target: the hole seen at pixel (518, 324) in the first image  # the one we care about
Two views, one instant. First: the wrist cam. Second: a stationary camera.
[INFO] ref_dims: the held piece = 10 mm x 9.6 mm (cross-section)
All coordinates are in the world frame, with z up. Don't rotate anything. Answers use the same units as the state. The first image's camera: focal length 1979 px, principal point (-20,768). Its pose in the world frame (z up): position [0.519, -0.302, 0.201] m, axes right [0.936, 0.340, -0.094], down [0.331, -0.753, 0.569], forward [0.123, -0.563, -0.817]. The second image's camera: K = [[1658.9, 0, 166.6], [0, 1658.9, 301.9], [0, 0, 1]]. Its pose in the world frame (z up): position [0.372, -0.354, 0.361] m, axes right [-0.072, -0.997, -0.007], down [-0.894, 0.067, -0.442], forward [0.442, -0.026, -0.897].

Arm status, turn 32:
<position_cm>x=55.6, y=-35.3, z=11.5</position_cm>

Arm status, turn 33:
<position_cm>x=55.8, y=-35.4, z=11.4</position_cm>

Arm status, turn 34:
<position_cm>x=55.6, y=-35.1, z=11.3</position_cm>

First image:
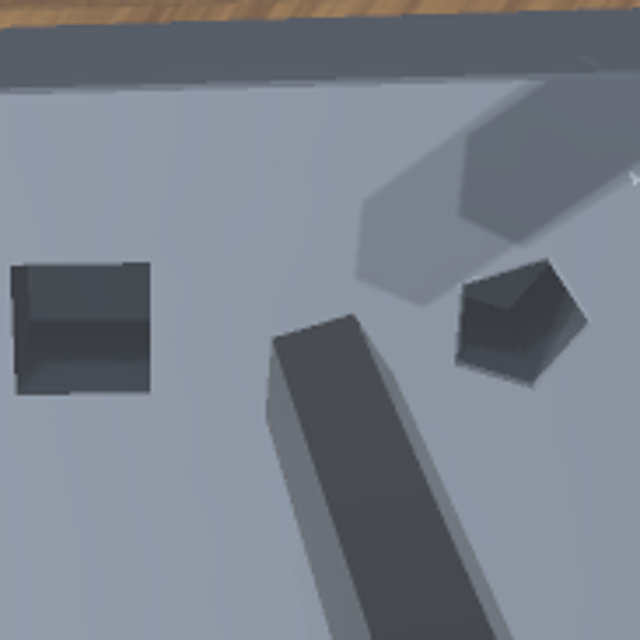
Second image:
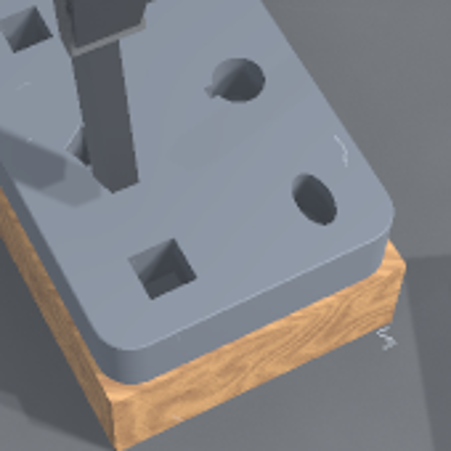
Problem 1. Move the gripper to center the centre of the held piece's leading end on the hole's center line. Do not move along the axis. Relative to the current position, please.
x=1.5, y=0.5, z=0.0
